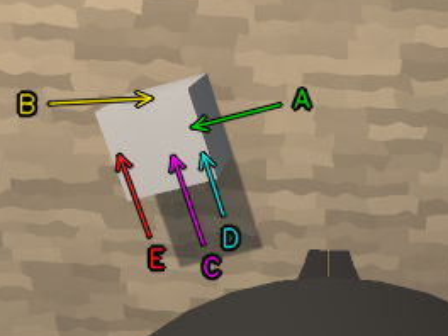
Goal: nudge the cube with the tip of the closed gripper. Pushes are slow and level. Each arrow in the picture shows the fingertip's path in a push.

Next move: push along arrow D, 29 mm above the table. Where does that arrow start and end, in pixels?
From (223, 215) to (203, 154)

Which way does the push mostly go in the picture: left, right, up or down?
up

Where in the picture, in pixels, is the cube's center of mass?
(169, 134)

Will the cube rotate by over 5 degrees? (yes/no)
yes
